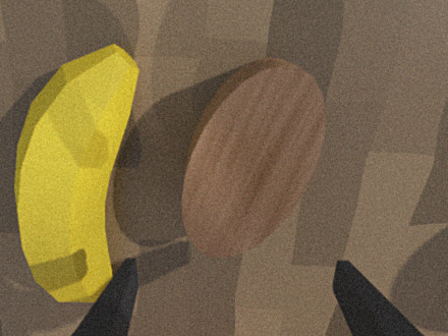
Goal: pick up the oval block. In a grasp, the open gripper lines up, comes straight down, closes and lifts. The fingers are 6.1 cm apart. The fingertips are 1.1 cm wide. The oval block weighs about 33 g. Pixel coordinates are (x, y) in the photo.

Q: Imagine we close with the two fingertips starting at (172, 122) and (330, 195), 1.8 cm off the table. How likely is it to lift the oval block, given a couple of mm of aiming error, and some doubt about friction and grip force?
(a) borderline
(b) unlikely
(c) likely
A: c
